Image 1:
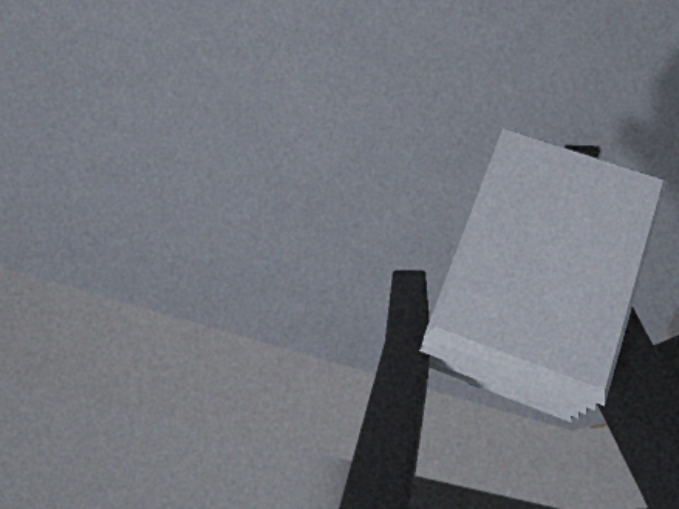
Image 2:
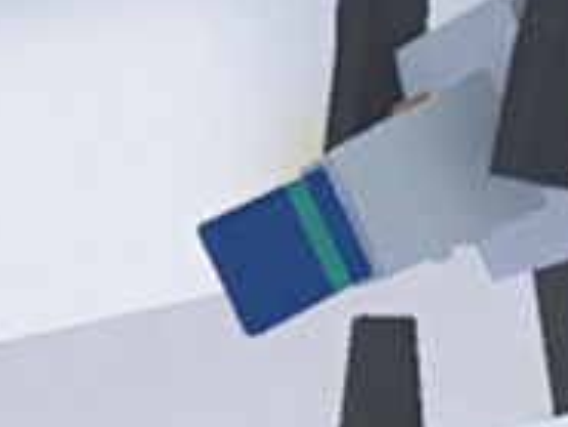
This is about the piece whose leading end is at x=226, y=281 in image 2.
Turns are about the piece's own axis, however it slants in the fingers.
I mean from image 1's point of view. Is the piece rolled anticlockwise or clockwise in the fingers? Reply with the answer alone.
clockwise
